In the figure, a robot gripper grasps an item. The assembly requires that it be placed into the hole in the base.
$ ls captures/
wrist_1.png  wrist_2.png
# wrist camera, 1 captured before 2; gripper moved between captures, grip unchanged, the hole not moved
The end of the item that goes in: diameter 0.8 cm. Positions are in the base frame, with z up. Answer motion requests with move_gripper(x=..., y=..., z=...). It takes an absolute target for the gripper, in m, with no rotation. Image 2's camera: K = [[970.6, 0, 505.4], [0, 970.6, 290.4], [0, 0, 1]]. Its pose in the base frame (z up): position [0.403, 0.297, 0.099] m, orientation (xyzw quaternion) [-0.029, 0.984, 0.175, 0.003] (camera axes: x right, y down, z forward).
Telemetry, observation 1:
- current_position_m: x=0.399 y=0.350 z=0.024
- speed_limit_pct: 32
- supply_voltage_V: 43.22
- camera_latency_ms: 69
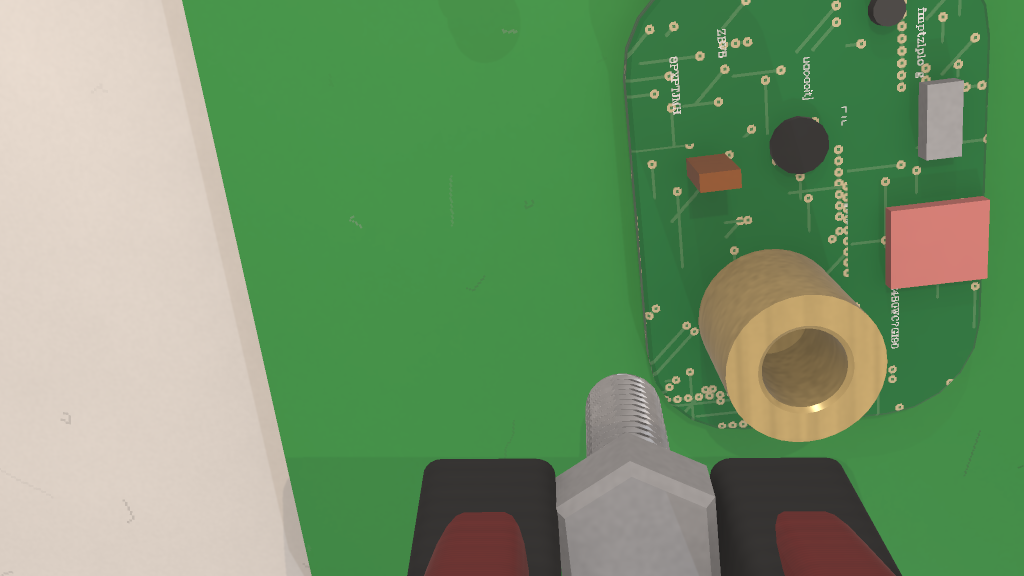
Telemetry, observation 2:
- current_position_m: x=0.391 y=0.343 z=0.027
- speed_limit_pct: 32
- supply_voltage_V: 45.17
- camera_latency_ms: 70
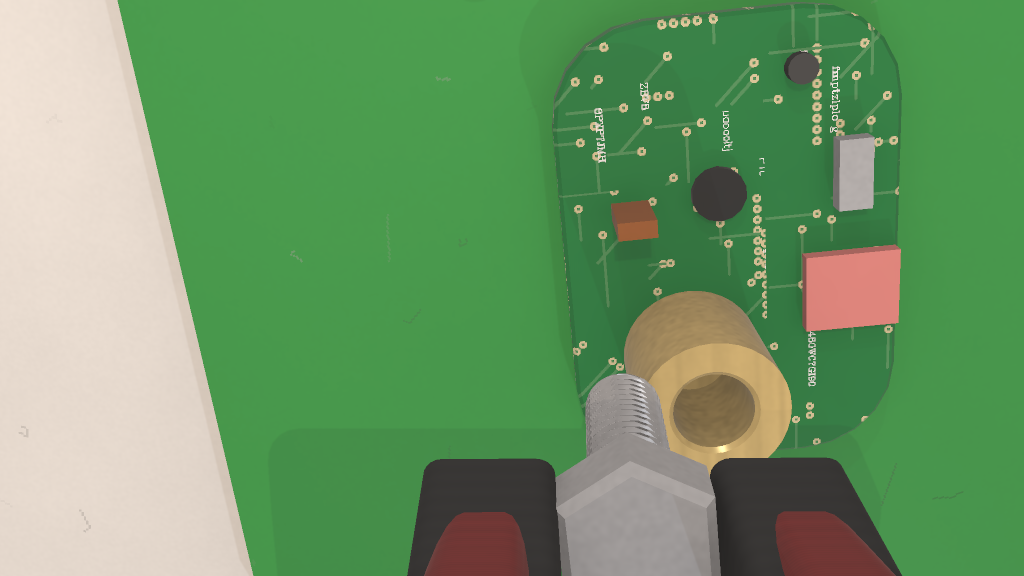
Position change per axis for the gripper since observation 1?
x=-0.008 y=-0.007 z=0.003
